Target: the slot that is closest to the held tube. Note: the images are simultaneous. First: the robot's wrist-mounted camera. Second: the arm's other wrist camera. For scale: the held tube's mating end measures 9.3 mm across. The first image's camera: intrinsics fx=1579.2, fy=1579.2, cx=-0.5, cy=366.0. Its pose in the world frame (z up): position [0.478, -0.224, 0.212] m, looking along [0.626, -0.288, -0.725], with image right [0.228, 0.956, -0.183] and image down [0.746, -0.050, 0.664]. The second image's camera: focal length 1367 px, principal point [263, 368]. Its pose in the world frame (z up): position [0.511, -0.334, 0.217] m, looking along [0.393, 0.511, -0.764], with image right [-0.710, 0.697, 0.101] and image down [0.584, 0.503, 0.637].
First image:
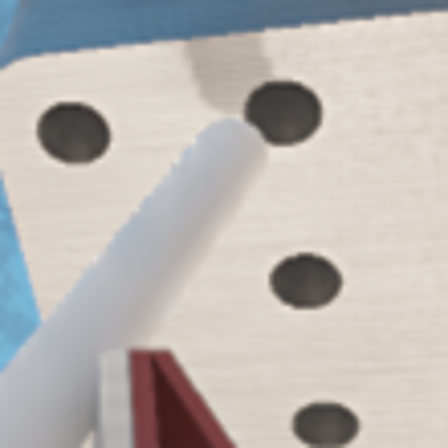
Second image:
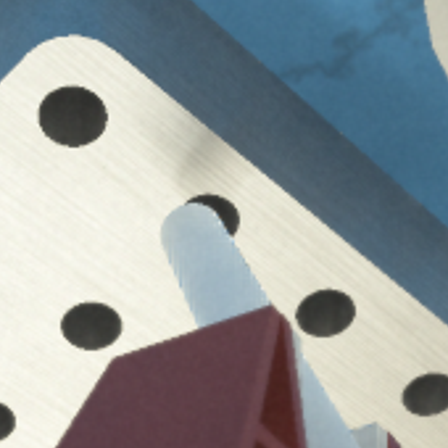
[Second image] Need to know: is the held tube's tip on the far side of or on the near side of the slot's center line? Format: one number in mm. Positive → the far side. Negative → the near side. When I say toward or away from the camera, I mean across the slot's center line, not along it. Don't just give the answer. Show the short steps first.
The second image: tip at [190, 232], slot at [207, 221]
The first image: tip at [232, 153], slot at [282, 113]
Let g be the gap along the axis, d the offset away from the second image's camera, and s the offset to the right in the second image
s ≈ -2.6 mm
In the second image it looks 1.3 mm out along the axis: 0.56 g + 0.83 d + 0.01 s = 1.3
In the first image it looks -5.5 mm across the axis (right is positive): 0.87 d + 0.49 s = -5.5
Solving: g = 9.6 mm, d = -4.9 mm
Answer: -4.9

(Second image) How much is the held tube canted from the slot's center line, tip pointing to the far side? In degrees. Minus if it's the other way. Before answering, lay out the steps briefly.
Tip at [190, 232]
30 mm back along its center line: [227, 302]
If it were straight, that would be at [205, 364]
The difference has a component of 51.9 px to the near side
At about 6.21 px/mm, that's 51.9 / 6.21 = 8.4 mm
Its tail end leans asin(8.4 / 30) = 16° that way, so its tip points to the far side
Answer: +16

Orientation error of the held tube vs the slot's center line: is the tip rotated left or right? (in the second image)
Left
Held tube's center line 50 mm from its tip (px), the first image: [104, 326]
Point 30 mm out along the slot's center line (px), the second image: [223, 344]
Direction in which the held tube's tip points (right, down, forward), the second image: [-0.20, -0.38, 0.90]
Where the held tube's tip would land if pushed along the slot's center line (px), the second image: [187, 197]
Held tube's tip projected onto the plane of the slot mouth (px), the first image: [238, 110]

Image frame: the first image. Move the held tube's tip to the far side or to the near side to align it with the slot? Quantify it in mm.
Near side, 0.1 mm
